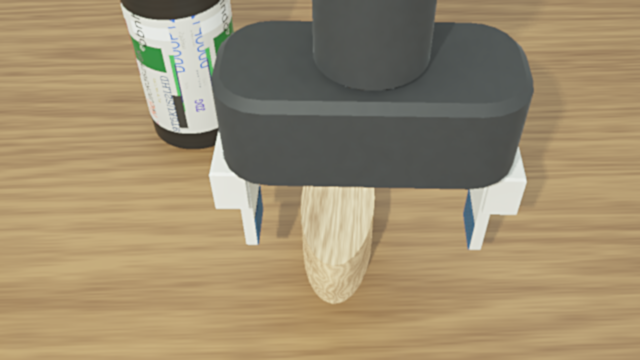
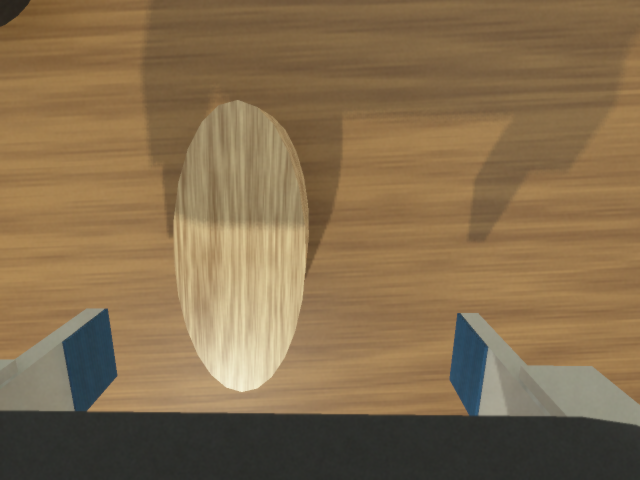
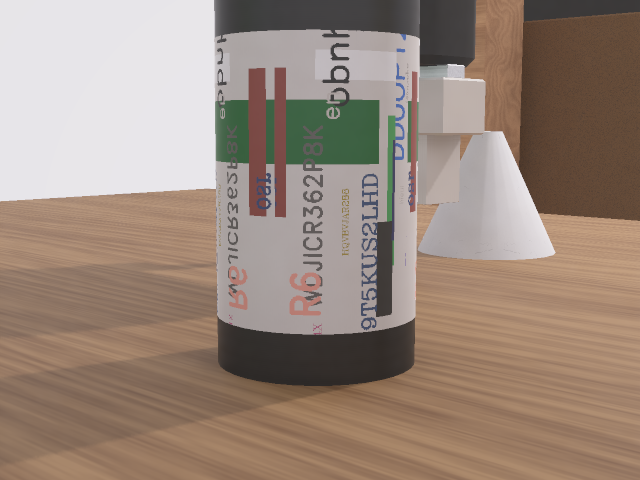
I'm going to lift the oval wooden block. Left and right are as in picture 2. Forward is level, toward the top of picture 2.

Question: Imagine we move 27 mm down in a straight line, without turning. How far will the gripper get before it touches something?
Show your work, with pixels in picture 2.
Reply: Path of the gripper's tip: (283, 344) to (290, 306)
Height above the table: 39 mm to 12 mm
Nothing is in the way.
Answer: All the way
